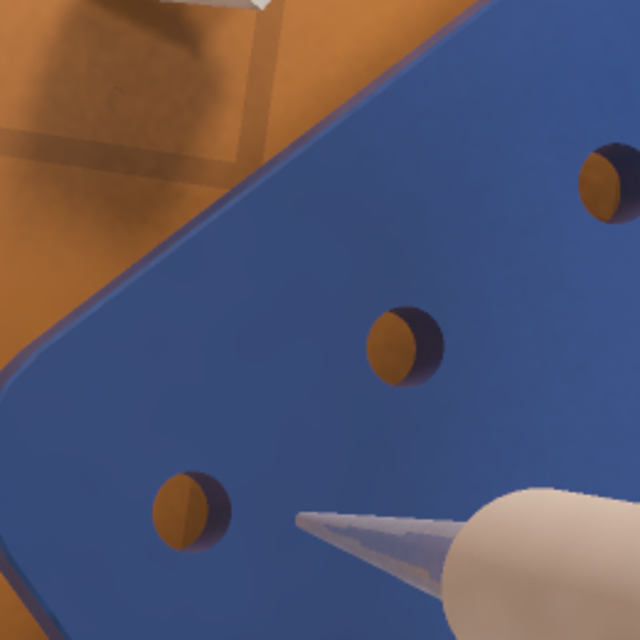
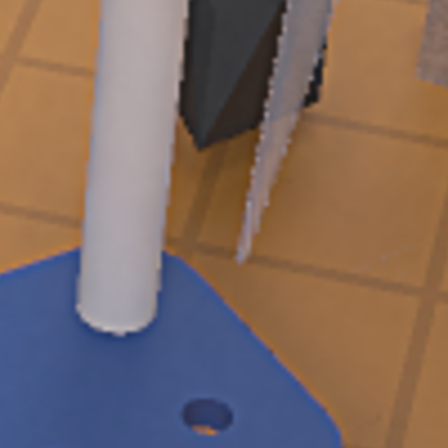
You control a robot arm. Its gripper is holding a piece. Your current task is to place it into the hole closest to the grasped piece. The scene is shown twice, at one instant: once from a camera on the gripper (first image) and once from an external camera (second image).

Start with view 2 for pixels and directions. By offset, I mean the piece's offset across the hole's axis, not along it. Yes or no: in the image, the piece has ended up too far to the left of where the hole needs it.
No
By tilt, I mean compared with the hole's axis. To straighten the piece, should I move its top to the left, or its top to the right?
Top to the left
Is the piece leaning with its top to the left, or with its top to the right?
Top to the right
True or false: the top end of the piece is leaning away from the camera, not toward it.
True
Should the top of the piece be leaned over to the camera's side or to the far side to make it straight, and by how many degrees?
To the camera's side, 4 degrees.
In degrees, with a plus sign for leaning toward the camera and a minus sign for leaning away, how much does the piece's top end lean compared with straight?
-4°
